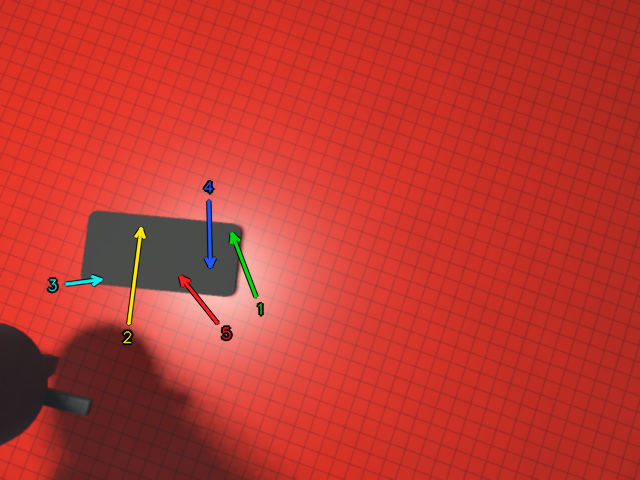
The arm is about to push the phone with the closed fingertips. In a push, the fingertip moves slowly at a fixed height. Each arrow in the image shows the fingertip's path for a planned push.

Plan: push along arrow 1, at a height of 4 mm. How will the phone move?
It slides, and turns counterclockwise by about 15° (seen from above).
